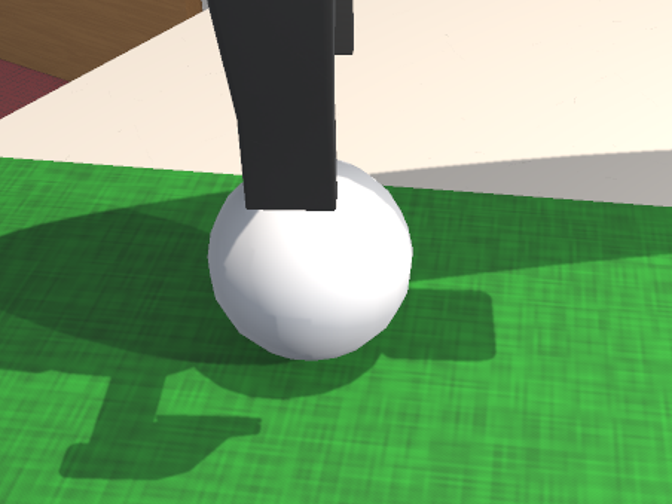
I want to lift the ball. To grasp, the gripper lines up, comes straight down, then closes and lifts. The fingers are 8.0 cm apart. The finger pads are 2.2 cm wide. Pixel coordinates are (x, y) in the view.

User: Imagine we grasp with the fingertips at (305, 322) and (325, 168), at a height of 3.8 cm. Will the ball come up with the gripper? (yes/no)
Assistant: yes
